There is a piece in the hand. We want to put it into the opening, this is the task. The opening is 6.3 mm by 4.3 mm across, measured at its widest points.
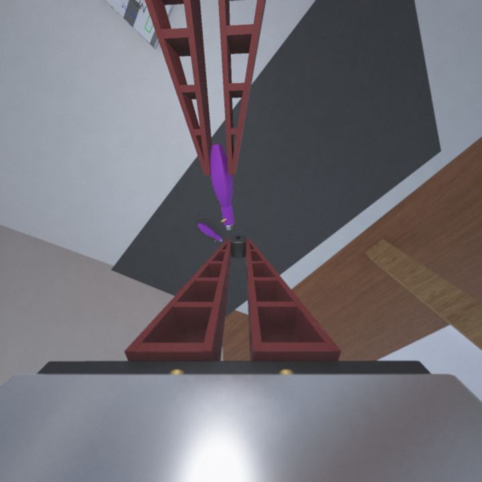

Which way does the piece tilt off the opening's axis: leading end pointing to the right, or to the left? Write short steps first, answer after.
Leading end at (230, 228)
50 mm back along its center line: (220, 166)
If it were straight, that would be at (227, 166)
The difference has a component of 7.1 px to the left
At about 1.35 px/mm, that's 7.1 / 1.35 = 5.3 mm
Its back end leans asin(5.3 / 50) = 6° that way, so its leading end points to the right
Answer: right
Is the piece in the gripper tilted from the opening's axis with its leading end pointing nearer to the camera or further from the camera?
nearer
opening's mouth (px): (237, 237)
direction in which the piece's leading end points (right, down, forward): [0.12, 0.91, 0.39]
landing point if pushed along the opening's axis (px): (230, 239)
